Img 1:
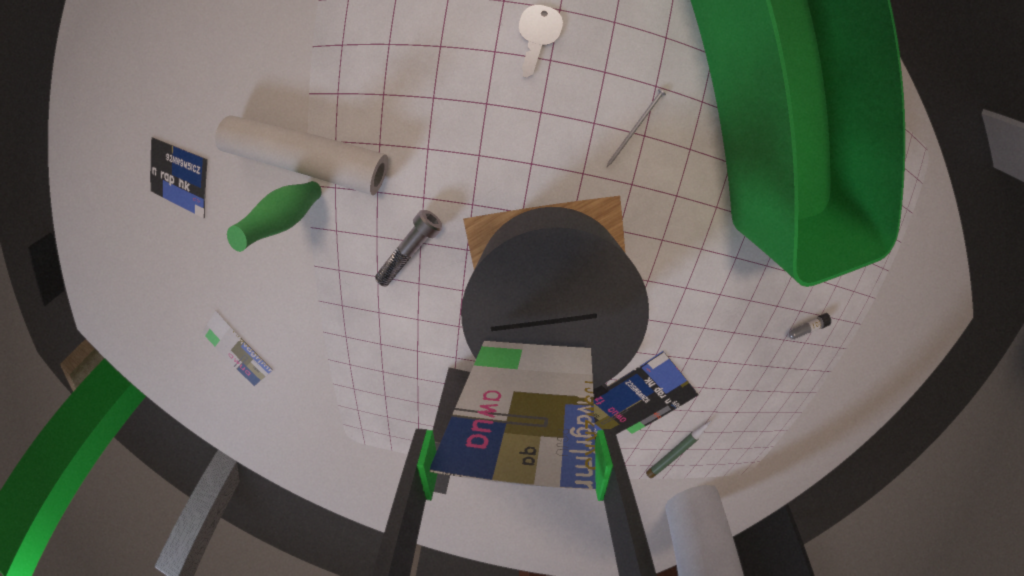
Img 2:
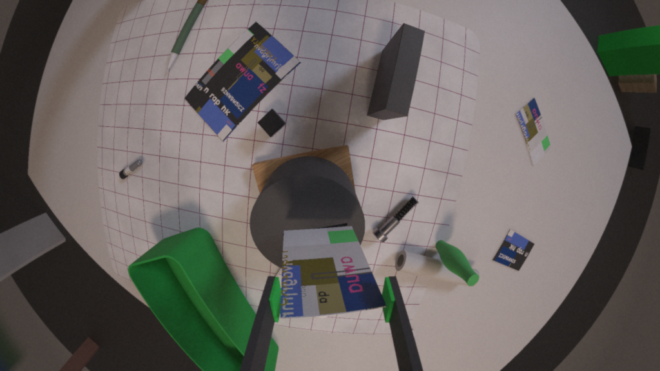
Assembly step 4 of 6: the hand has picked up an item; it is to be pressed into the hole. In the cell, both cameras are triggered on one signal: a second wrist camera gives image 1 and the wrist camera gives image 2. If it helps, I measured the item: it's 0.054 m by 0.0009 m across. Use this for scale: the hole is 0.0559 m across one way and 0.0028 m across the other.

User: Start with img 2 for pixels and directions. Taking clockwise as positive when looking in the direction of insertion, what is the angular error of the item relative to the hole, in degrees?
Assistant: 10°
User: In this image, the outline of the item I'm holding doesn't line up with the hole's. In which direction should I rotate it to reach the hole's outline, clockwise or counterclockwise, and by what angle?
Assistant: Counterclockwise, 10°.
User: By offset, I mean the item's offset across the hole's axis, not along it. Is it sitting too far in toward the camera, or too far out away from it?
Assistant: Too far in toward the camera
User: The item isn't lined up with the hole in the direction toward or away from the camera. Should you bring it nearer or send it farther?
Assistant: Farther
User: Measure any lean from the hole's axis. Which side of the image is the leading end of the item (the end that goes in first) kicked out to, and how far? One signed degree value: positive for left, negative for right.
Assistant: 5°
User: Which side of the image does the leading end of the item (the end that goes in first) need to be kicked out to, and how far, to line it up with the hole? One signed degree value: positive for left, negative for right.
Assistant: -5°
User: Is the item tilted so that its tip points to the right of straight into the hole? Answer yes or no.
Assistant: no
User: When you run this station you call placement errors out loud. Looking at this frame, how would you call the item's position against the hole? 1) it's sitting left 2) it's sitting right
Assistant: 2
